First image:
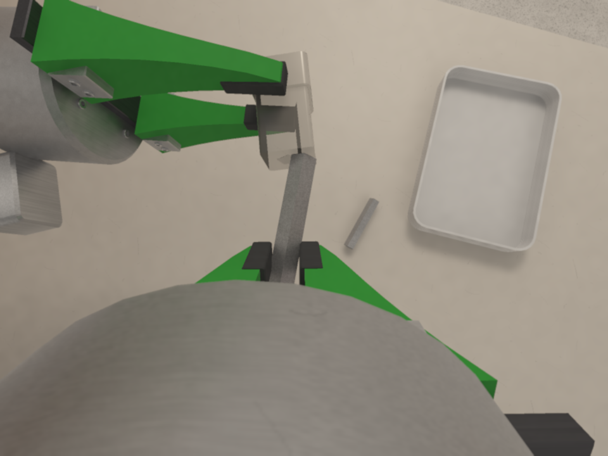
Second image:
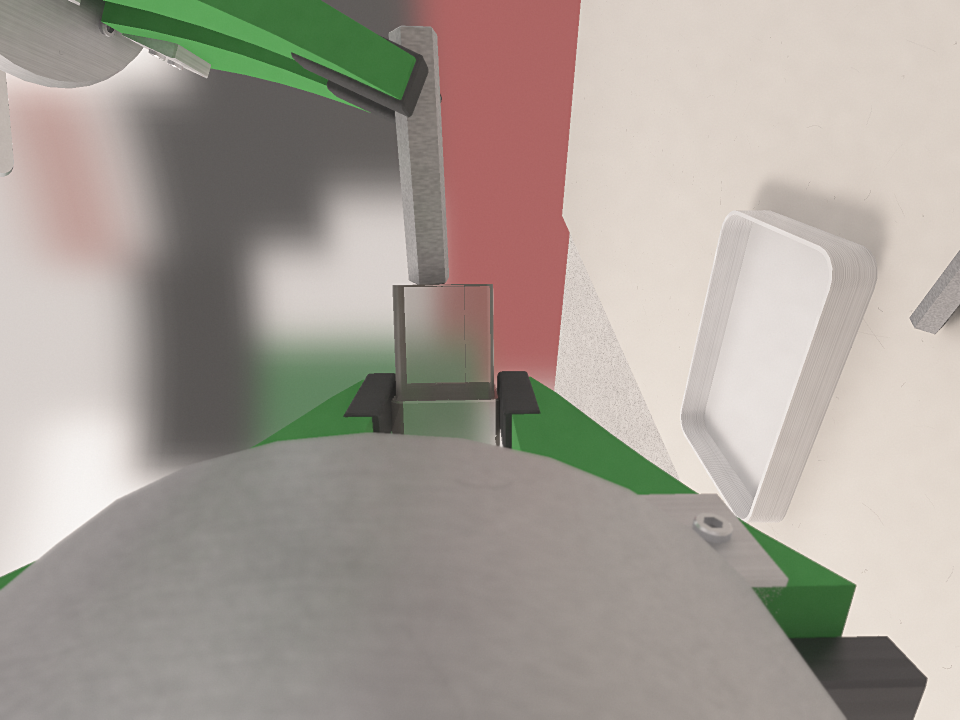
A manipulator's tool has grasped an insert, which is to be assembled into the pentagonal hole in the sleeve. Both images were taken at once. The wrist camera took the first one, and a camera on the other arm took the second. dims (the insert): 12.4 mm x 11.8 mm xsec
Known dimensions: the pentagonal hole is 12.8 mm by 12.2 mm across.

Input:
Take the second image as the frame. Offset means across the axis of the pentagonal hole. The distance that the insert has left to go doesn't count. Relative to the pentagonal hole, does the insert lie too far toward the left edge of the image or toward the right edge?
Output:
It lies too far toward the left edge.
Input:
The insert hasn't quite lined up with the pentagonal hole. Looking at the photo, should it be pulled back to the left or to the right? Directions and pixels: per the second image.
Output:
It should be pulled back to the right.
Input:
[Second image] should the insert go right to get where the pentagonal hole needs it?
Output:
yes
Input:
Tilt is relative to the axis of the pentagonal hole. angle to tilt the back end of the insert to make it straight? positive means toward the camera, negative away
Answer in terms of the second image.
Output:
-15°
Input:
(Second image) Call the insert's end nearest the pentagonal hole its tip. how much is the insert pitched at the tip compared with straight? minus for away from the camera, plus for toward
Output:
-15°
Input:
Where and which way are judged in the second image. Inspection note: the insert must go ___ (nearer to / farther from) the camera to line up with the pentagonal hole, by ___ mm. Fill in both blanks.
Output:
Nearer to, 7.8 mm
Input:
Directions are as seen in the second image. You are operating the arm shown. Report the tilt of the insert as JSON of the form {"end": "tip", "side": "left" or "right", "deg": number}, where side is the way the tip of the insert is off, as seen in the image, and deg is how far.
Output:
{"end": "tip", "side": "right", "deg": 2}
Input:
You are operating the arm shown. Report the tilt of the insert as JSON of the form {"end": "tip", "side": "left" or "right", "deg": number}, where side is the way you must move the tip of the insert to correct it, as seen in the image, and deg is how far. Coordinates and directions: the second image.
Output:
{"end": "tip", "side": "left", "deg": 2}
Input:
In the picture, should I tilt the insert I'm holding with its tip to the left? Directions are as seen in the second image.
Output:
Yes
